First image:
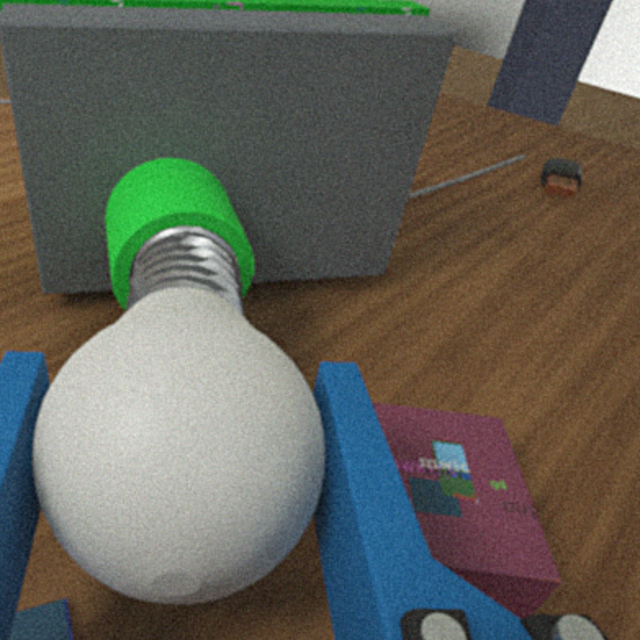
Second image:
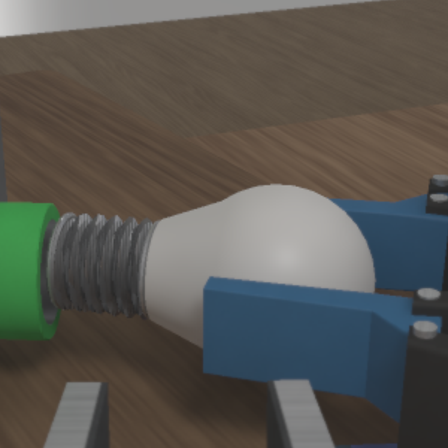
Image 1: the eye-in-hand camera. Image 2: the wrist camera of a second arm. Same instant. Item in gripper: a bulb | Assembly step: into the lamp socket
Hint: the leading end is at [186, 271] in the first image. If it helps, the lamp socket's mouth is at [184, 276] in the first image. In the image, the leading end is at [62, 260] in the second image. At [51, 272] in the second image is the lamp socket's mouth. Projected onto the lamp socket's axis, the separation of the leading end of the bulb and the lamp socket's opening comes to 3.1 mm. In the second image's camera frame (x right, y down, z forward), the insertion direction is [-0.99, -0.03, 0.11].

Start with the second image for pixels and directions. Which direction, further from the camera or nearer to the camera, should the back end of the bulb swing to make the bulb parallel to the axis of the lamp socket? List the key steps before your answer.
If it were straight, the bulb would be seen about 79° from end-on
It's seen about 70° from end-on
Its back end leans 79 - 70 = 9° nearer to the camera, so its leading end points further from the camera
Answer: further
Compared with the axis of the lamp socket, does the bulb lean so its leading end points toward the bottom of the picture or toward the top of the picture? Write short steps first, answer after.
Leading end at [62, 260]
50 mm back along its center line: [253, 279]
If it were straight, that would be at [256, 265]
The difference has a component of 14.2 px toward the bottom of the picture
At about 4.01 px/mm, that's 14.2 / 4.01 = 3.5 mm
Its back end leans asin(3.5 / 50) = 4° that way, so its leading end points toward the top of the picture
Answer: up
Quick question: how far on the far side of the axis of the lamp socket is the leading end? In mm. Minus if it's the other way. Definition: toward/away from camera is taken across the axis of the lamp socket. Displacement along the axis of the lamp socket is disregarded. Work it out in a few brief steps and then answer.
The second image: leading end at [62, 260], lamp socket at [51, 272]
The first image: leading end at [186, 271], lamp socket at [184, 276]
Let g be the gap along the axis, d the offset away from the second image's camera, and s the offset downward in the second image
s ≈ -3.1 mm
In the second image it looks 2.7 mm out along the axis: 0.98 g + 0.2 d = 2.7
In the first image it looks 0.9 mm across the axis (right is positive): 0.77 d - 0.63 s = 0.9
Solving: g = 3.0 mm, d = -1.4 mm
Answer: -1.4
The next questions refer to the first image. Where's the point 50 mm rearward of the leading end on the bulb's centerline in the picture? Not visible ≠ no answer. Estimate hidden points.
[181, 426]
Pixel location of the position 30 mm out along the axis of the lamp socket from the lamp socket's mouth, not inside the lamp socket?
[205, 354]
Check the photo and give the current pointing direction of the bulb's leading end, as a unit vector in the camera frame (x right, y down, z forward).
[-0.01, -0.66, 0.75]
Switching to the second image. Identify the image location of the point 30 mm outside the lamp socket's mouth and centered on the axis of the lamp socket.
[166, 275]
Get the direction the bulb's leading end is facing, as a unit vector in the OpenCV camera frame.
[-0.96, -0.10, 0.26]
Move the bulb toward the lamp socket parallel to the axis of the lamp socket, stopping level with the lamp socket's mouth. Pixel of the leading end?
[50, 260]
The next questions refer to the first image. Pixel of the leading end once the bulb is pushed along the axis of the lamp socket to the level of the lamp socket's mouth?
[184, 264]
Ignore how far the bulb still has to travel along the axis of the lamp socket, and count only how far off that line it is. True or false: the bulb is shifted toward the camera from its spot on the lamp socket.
True
